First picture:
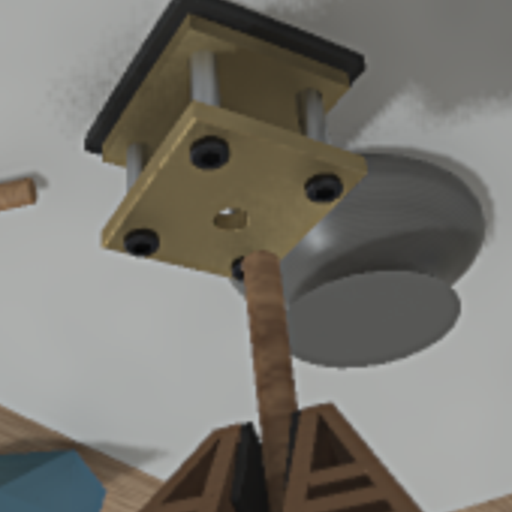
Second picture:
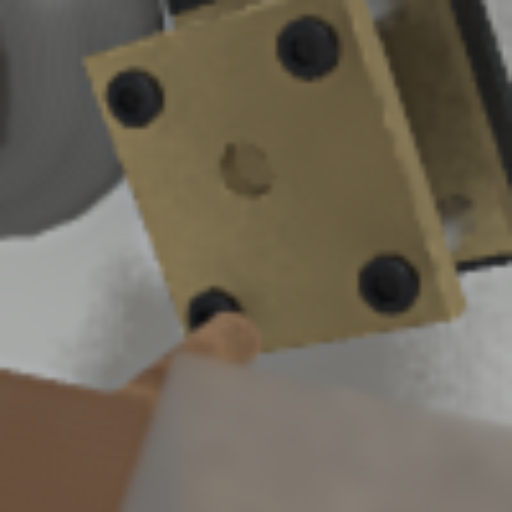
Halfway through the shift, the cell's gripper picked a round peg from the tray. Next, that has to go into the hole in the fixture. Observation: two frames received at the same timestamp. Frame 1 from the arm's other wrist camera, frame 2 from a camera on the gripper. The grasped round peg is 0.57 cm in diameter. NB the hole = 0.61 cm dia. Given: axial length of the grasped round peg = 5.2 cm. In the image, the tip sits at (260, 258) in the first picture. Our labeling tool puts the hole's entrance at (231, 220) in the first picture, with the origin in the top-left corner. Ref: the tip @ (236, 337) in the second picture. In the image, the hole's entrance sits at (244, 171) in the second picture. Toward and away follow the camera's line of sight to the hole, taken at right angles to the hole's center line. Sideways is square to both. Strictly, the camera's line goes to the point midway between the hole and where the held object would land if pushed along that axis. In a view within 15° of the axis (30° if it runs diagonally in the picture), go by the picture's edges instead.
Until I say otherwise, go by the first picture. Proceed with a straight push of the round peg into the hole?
Not yet. Shift the round peg 0.4 cm left and 1.2 cm away from the camera. Then slide it straight in.
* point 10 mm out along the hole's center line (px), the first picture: (236, 268)
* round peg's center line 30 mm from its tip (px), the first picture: (281, 440)
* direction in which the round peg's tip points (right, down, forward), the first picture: [-0.15, -0.88, 0.45]
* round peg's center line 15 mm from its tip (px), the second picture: (158, 398)
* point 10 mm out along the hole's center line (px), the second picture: (200, 202)
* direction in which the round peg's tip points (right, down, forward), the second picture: [0.50, -0.35, 0.79]
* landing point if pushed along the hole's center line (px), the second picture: (309, 273)
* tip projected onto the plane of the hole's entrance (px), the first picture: (250, 173)
